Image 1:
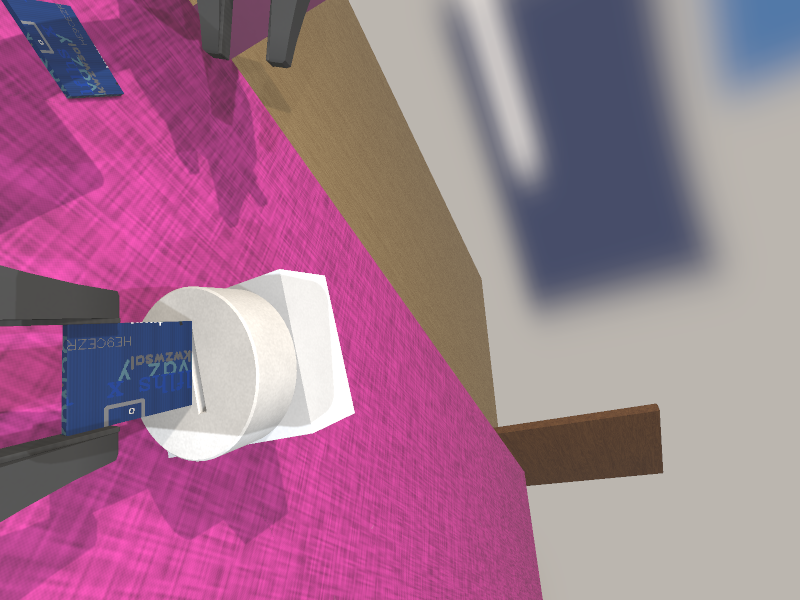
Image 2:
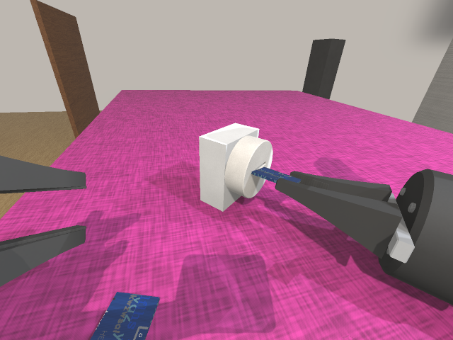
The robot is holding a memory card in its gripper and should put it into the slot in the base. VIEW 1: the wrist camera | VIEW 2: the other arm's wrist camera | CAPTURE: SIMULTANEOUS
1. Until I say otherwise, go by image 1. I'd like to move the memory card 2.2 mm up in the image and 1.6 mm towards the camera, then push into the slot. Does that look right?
Not yet. That move goes the wrong way. Twist the memory card 13.5 degrees counterclockwise, as seen from its back end. Move the memory card 2.2 mm down in the image and 1.6 mm towards the camera. Then guide it straight in.
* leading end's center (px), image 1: x=189, y=362
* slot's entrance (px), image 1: x=195, y=369
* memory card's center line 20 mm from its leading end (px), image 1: x=120, y=372
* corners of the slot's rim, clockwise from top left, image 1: x=185, y=329, x=191, y=327, x=205, y=411, x=199, y=412
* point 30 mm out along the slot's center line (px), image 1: x=80, y=388
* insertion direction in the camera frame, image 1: [0.38, 0.02, 0.93]
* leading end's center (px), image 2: x=258, y=170
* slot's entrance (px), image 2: x=259, y=167
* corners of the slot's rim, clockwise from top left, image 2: x=252, y=171, x=266, y=161, x=265, y=163, x=252, y=174
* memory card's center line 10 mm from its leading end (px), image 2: x=269, y=174
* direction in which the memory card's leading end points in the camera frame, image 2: [-0.81, -0.32, 0.49]
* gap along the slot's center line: 0.2 mm
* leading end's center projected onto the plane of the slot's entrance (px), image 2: x=257, y=170
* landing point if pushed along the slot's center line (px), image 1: x=190, y=362

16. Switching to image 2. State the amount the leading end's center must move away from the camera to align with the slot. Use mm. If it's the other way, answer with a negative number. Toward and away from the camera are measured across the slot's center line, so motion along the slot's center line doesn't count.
1.4

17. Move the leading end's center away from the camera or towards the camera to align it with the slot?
away
